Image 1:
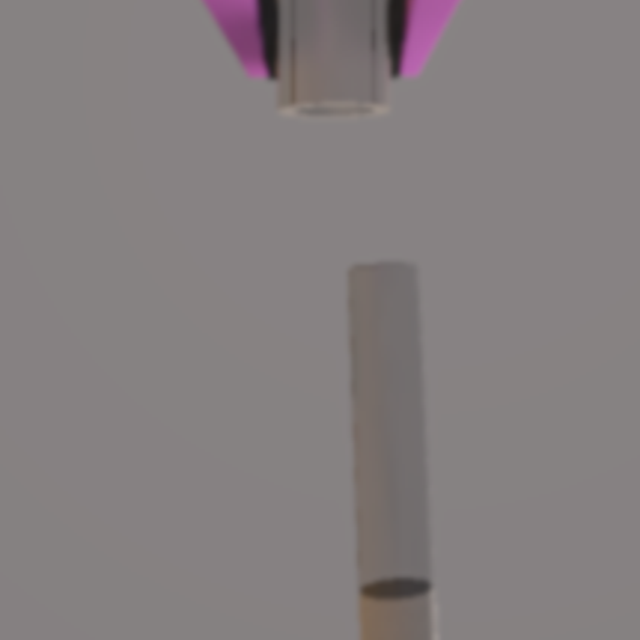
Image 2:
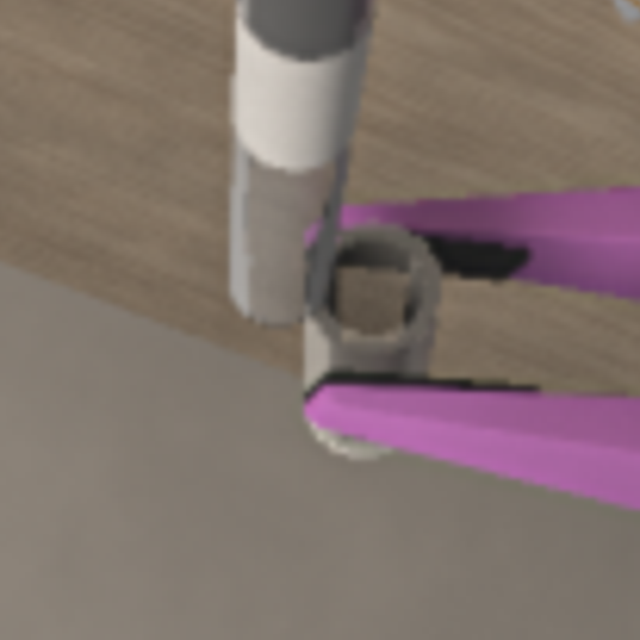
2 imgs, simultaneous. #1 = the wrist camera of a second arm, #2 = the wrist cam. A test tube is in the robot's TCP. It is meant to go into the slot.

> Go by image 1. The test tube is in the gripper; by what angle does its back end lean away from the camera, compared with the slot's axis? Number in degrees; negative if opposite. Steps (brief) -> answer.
Leading end at [383, 264]
30 mm back along its center line: [391, 473]
If it were straight, that would be at [387, 472]
The difference has a component of 1.9 px towards the camera
At about 1.5 px/mm, that's 1.9 / 1.5 = 1.3 mm
Its back end leans asin(1.3 / 30) = 2° that way, so its leading end points away from the camera
Answer: -2
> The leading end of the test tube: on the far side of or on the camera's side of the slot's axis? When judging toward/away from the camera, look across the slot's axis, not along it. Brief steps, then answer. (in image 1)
Image 1: leading end at [383, 264], slot at [334, 110]
Image 2: leading end at [279, 280], slot at [373, 286]
Let g be the gap along the axis, d the offset away from image 1's camera, and s the offset to the right in image 1
s ≈ 6.8 mm
In image 1 it looks 23.5 mm out along the axis: 0.99 g + 0.13 d = 23.5
In image 2 it looks -10.0 mm across the axis (right is positive): -0.99 d + 0.11 s = -10.0
Solving: g = 22.3 mm, d = 10.9 mm
Answer: far side
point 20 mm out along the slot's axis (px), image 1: [336, 251]
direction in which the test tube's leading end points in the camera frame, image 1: [-0.05, -0.98, 0.21]
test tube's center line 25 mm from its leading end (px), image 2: [287, 196]
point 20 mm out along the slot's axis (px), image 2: [378, 224]
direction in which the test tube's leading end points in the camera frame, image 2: [-0.14, 0.46, 0.88]
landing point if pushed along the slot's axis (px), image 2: [281, 346]
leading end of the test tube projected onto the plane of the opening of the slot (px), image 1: [379, 119]
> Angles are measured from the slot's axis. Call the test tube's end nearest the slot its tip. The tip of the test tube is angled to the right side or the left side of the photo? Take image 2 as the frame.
It is angled to the left side.
